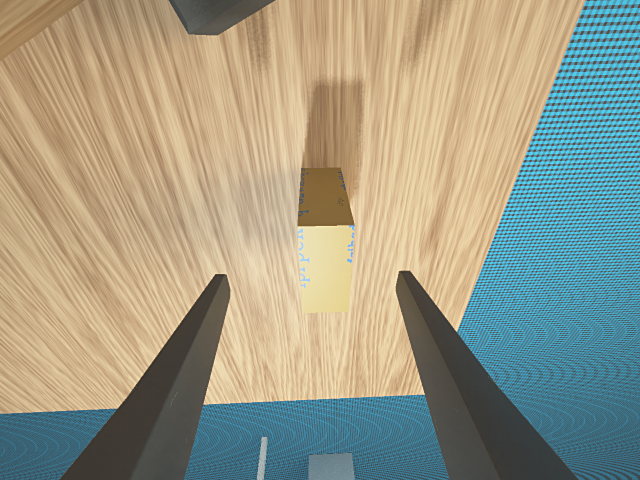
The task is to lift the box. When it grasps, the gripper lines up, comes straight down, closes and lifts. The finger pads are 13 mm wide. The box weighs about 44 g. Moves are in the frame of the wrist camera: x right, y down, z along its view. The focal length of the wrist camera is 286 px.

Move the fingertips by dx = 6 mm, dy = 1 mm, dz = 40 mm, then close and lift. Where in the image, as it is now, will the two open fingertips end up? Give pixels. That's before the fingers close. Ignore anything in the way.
(260, 274) and (389, 271)

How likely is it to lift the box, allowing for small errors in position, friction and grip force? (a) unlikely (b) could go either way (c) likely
b

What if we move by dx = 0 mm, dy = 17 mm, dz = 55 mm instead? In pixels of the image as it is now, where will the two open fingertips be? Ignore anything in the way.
(255, 296) and (374, 293)

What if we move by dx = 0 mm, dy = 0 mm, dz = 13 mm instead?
(237, 279) and (390, 275)
